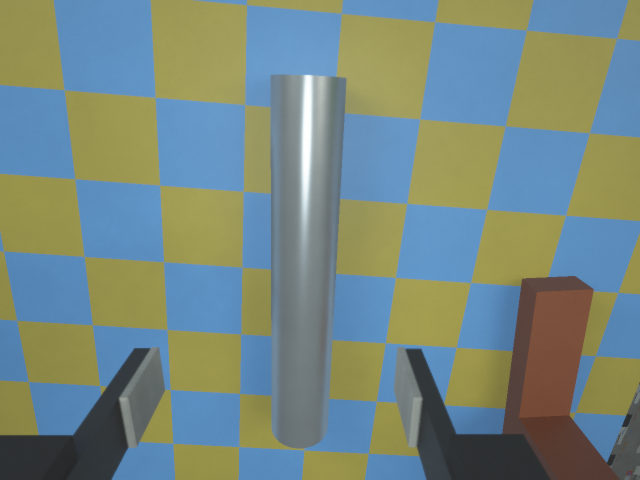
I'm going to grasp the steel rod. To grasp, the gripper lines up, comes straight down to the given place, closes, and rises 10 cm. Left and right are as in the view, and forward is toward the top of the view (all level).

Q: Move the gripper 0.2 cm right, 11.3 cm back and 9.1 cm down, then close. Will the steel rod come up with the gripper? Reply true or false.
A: false

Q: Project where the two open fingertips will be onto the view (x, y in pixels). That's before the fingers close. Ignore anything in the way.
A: (243, 432) and (358, 432)
